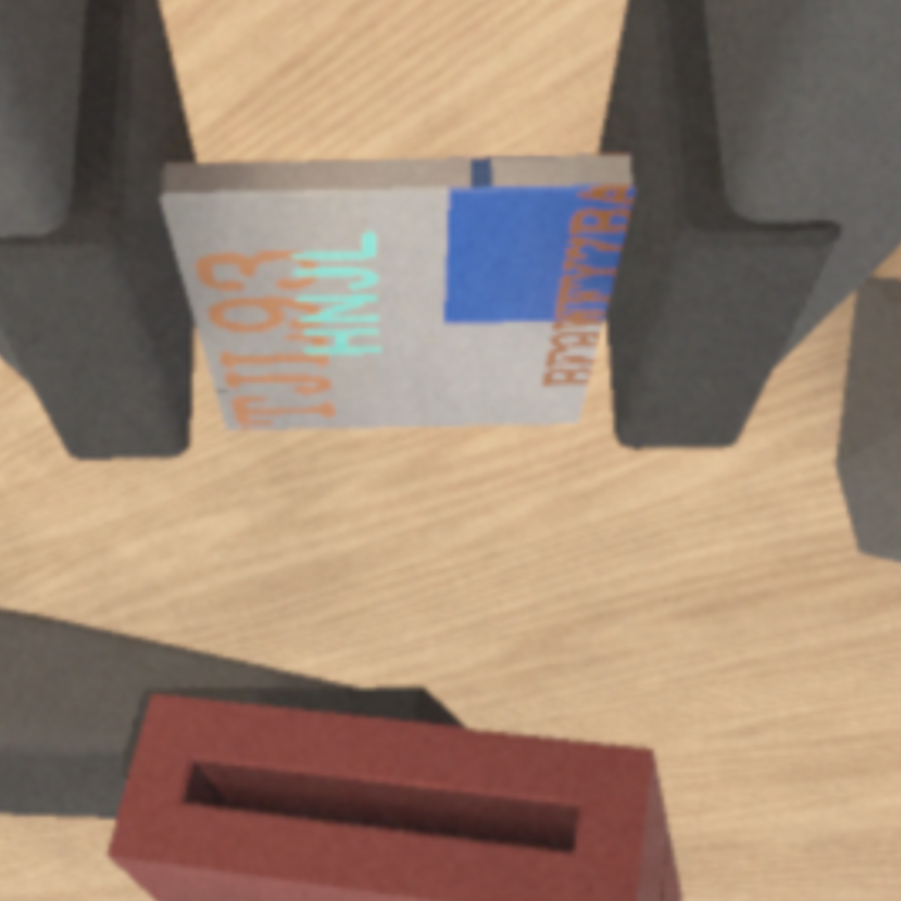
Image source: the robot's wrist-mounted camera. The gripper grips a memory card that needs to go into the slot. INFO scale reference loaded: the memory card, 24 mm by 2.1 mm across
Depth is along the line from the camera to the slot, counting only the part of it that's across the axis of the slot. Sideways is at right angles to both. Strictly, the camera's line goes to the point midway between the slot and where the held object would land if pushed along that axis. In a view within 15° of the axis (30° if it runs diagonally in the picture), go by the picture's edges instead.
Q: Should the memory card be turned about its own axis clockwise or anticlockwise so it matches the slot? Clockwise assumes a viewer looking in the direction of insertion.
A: clockwise

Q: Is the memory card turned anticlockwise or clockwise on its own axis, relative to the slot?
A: anticlockwise

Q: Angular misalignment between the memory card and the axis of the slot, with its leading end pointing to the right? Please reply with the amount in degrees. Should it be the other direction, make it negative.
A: -6

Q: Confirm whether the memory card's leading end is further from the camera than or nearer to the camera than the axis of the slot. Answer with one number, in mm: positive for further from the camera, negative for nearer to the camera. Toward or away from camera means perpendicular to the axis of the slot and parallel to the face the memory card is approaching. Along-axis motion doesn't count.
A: 23.5

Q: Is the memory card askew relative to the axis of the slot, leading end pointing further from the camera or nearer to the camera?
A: further

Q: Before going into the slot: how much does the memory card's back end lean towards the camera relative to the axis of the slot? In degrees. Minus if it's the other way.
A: 14

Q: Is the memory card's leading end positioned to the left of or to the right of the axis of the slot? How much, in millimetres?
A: 12.0 mm right

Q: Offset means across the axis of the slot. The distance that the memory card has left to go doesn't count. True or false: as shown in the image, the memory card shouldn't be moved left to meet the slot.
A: False

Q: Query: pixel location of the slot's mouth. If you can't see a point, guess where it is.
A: [375, 802]

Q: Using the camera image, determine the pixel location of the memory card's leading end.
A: [402, 414]

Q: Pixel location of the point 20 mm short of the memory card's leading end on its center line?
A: [399, 281]

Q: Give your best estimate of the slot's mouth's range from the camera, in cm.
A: 10.3 cm

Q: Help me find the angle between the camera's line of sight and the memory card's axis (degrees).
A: 22

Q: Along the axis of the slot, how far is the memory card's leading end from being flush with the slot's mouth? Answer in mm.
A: 2.5 mm

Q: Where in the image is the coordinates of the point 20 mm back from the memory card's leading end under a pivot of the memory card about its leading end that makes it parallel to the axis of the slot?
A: [335, 232]

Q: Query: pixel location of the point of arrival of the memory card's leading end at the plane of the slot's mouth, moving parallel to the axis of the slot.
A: [409, 432]
